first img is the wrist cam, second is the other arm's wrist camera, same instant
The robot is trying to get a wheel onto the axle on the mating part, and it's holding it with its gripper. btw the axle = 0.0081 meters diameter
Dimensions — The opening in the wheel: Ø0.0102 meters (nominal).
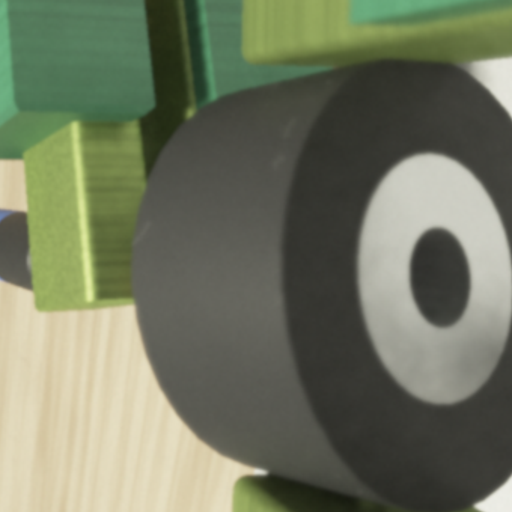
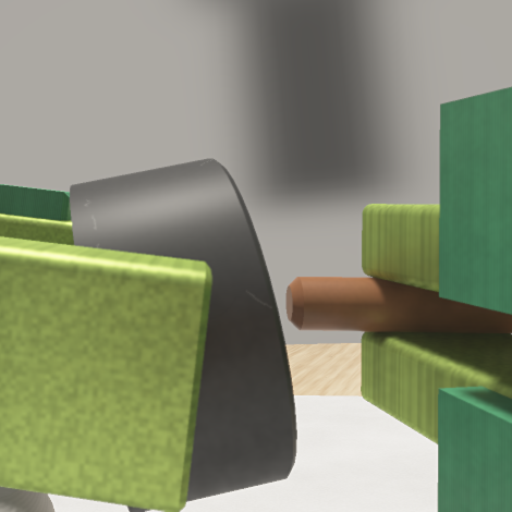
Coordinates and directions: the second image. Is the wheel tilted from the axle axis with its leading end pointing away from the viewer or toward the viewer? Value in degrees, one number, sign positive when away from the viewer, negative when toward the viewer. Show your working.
If it were straight, the wheel would be seen about 83° from end-on
It's seen about 80° from end-on
Its tail end leans 83 - 80 = 3° toward the viewer, so its leading end points away from the viewer
Final answer: +3
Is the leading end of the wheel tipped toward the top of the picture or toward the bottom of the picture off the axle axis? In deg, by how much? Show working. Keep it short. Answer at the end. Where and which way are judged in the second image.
Leading end at (244, 310)
10 mm back along its center line: (177, 324)
If it were straight, that would be at (175, 309)
The difference has a component of 15.1 px toward the bottom of the picture
At about 7.02 px/mm, that's 15.1 / 7.02 = 2.2 mm
Its tail end leans asin(2.2 / 10) = 13° that way, so its leading end points toward the top of the picture
Final answer: Up, 13°
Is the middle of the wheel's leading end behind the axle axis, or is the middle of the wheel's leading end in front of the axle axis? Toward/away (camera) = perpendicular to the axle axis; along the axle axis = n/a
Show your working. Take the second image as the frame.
The second image: leading end at (244, 310), axle at (289, 303)
The first image: leading end at (274, 274), axle at (235, 298)
Let g be the gap along the axis, d the offset away from the second image's camera, and s the offset downward in the second image
s ≈ 1.2 mm
In the second image it looks 6.4 mm out along the axis: 0.98 g + 0.19 d = 6.4
In the first image it looks -4.0 mm across the axis (down is positive): 0.92 d - 0.4 s = -4.0
Solving: g = 7.3 mm, d = -3.8 mm
Final answer: In front
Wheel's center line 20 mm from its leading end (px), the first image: (431, 276)
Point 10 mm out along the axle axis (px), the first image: (285, 310)
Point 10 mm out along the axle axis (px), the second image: (222, 302)
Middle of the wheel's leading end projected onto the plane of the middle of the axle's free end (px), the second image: (294, 311)
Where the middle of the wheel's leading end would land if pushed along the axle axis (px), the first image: (238, 267)
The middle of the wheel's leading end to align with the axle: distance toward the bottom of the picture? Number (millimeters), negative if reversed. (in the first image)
+4.0
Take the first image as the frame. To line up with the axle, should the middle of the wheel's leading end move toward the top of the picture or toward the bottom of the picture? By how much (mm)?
Down, 4.0 mm
